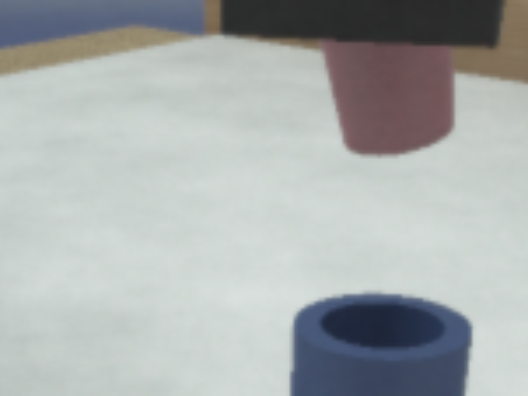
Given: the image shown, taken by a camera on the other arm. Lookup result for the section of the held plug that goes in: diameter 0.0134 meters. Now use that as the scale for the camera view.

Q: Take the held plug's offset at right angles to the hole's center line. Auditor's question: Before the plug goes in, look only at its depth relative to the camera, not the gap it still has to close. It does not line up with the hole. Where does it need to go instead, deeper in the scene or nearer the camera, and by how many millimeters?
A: Nearer the camera, 4.1 mm
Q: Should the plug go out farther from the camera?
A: No
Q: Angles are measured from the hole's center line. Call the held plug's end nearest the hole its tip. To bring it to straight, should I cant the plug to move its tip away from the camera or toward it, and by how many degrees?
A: Tip toward the camera, 10°
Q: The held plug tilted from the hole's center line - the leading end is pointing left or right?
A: Right
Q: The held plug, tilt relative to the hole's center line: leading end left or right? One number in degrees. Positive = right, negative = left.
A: 11
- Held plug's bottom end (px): (398, 131)
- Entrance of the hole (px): (382, 324)
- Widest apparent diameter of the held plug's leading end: 113 px
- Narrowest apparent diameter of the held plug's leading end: 44 px
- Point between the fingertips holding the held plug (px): (380, 8)
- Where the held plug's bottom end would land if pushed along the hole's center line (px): (384, 311)
